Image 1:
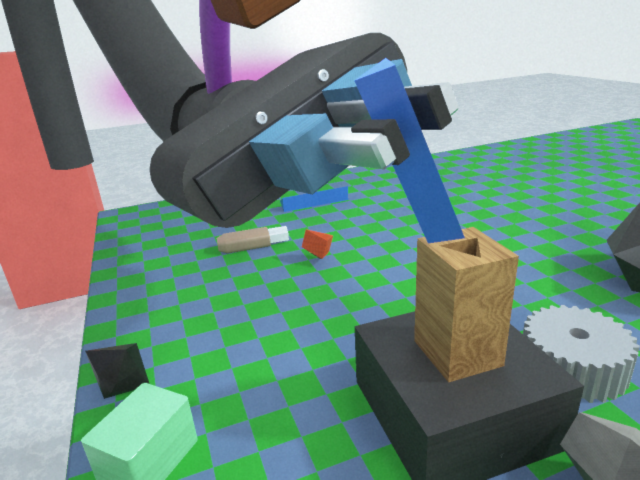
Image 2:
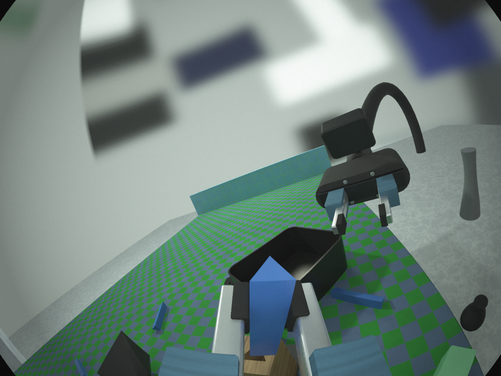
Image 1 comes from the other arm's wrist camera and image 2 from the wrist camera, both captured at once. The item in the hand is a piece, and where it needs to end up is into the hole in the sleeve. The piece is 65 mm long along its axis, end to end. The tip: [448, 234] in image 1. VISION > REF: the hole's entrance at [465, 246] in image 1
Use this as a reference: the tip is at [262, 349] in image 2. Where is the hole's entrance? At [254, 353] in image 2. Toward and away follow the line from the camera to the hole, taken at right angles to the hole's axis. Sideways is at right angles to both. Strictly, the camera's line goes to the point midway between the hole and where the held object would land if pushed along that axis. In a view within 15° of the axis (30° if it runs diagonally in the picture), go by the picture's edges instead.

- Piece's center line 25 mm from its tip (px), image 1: [424, 176]
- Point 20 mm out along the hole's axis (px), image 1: [469, 196]
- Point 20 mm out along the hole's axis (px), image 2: [240, 337]
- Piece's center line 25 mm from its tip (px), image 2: [265, 330]
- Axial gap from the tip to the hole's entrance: 6.7 mm
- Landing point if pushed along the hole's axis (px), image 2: [266, 354]
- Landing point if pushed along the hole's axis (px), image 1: [447, 250]

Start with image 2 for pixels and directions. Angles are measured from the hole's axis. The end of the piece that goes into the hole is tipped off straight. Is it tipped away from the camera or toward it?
away

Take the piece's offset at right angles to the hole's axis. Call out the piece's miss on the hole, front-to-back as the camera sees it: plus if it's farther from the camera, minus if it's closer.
-5.6 mm

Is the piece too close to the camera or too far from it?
Too close

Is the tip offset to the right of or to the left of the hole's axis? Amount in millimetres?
5.3 mm right

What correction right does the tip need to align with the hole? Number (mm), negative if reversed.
-5.3

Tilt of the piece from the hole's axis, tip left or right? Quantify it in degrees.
14° left

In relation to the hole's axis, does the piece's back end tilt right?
Yes

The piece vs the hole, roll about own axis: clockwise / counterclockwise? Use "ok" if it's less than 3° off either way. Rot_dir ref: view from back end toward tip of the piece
Counterclockwise

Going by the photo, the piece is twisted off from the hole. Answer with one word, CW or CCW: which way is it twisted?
CCW

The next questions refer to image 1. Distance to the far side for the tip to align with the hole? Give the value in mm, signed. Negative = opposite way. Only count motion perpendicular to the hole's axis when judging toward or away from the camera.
4.3
